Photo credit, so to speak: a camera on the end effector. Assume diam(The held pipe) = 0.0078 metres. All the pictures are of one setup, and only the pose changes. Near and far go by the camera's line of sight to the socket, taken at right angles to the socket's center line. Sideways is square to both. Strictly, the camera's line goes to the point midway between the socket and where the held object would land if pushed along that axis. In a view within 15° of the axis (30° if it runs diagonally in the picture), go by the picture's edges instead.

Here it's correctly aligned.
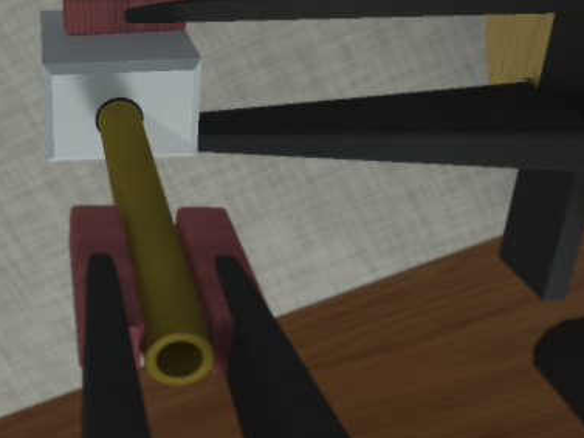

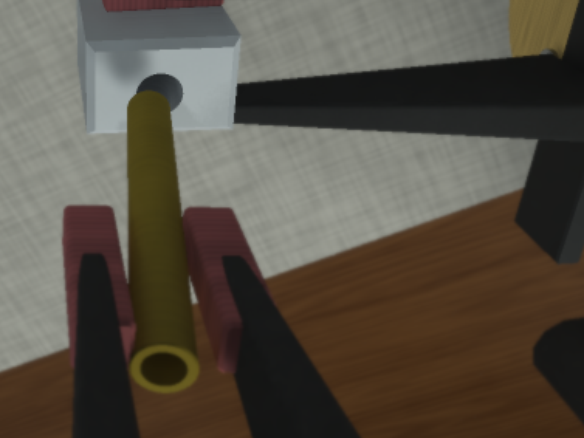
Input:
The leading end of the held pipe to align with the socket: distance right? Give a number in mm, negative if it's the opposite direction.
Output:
2.8
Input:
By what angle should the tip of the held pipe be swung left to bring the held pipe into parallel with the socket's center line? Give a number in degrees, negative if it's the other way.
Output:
6
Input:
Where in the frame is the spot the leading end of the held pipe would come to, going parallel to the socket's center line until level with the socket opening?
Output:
(143, 93)

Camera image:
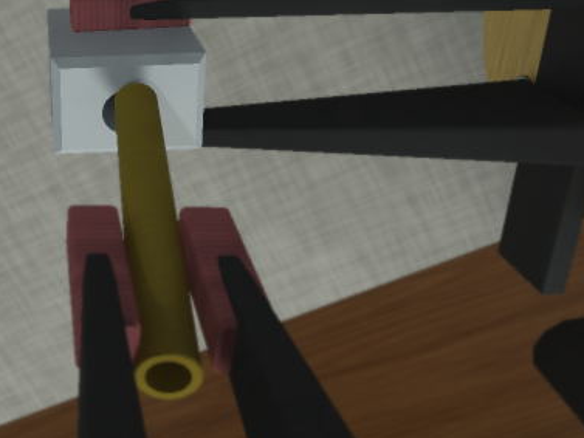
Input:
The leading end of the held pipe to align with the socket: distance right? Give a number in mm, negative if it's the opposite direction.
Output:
-2.4
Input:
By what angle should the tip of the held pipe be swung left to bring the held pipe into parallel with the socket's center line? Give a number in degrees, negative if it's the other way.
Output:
6
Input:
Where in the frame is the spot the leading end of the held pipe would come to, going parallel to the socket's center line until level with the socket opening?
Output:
(133, 92)

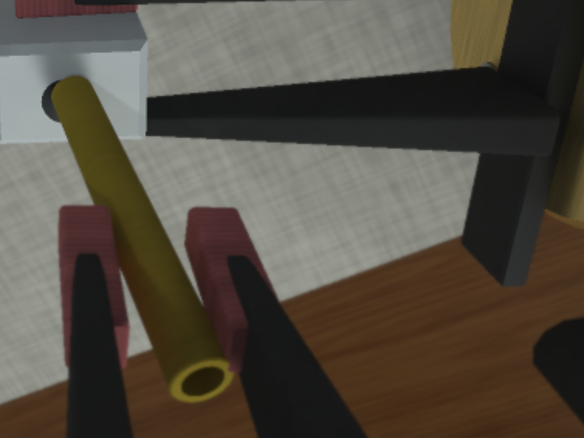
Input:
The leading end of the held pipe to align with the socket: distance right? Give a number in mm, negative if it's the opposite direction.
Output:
-1.3
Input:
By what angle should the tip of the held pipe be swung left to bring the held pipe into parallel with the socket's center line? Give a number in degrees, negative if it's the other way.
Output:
-10
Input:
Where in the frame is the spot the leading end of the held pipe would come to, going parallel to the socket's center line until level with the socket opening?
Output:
(72, 91)

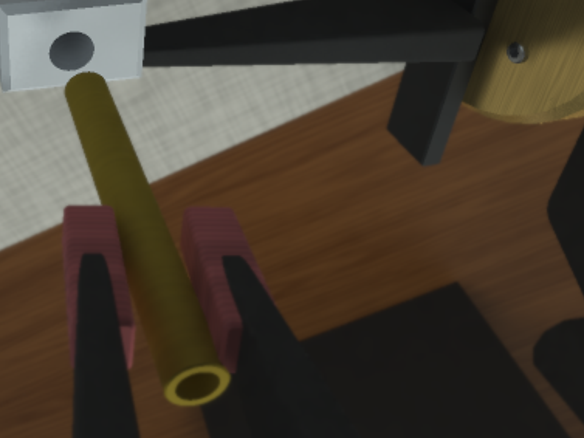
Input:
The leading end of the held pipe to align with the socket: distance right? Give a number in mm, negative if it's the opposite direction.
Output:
0.1
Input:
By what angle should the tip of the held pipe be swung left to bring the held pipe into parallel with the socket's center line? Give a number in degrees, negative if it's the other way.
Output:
0
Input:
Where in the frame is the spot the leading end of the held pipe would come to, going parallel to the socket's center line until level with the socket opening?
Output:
(71, 51)

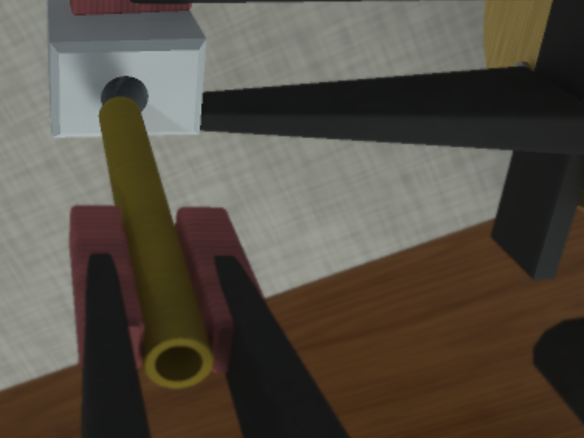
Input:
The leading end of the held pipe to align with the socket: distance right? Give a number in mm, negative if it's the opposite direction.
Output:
1.7
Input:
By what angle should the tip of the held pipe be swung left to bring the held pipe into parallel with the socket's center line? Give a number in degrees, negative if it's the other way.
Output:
0
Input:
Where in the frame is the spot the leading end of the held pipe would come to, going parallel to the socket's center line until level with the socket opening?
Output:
(117, 105)

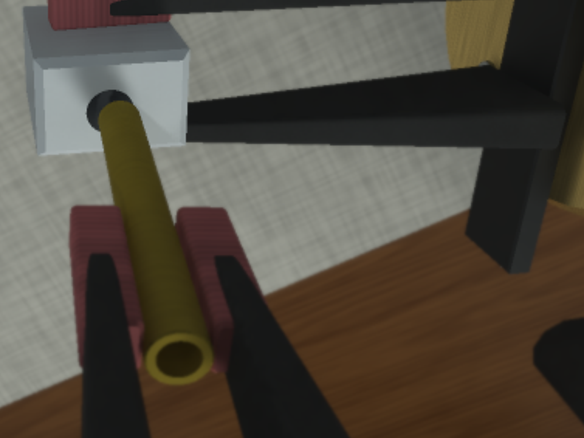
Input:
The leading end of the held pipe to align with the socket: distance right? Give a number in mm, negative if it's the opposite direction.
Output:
-1.0
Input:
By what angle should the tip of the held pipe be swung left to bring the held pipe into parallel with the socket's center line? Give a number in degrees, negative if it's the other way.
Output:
4
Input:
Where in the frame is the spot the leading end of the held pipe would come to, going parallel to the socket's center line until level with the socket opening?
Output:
(117, 116)

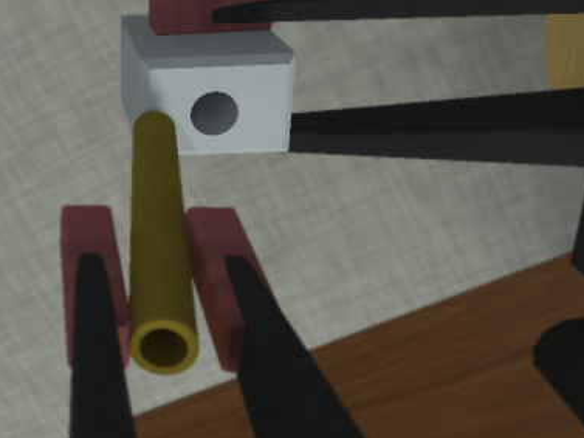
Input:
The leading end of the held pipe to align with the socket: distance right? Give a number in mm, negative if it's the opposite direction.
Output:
11.3
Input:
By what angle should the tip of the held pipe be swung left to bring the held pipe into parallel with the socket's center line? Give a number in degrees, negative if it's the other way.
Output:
7
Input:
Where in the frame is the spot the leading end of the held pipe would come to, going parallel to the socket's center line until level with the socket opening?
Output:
(151, 122)
